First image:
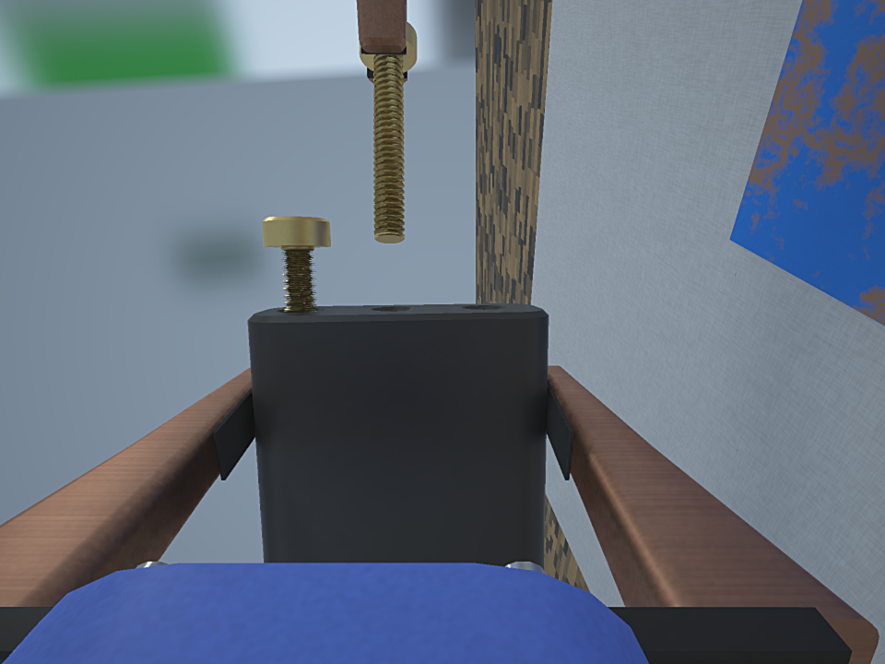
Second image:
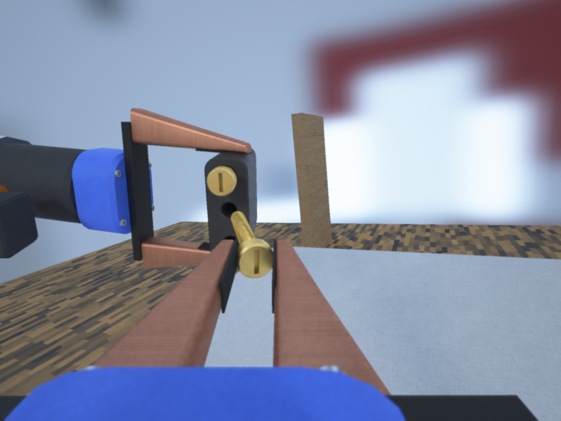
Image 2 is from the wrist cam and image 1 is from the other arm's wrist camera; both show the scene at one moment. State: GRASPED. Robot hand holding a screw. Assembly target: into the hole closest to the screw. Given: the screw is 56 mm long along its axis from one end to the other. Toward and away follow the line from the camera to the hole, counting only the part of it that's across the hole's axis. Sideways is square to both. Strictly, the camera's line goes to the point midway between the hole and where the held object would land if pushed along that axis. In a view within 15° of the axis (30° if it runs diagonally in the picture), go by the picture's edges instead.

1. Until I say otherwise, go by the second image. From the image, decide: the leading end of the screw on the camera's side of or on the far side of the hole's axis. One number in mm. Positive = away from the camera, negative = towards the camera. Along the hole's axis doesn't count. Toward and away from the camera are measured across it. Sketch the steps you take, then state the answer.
The second image: tip at (237, 217), hole at (228, 210)
The first image: tip at (389, 239), hole at (393, 308)
Let g be the gap along the axis, d the offset away from the second image's camera, and s the offset to the right in the second image
s ≈ 6.4 mm
In the second image it looks 1.3 mm out along the axis: 0.33 g + 0.94 d - 0.05 s = 1.3
In the first image it looks 17.5 mm out along the axis: 1.0 g - 0.04 d + 0.08 s = 17.5
Solving: g = 16.8 mm, d = -4.2 mm
Final answer: -4.2
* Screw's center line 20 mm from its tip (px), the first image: (389, 163)
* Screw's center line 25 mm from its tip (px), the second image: (244, 233)
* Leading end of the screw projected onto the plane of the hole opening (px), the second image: (241, 208)
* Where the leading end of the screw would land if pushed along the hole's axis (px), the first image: (391, 306)
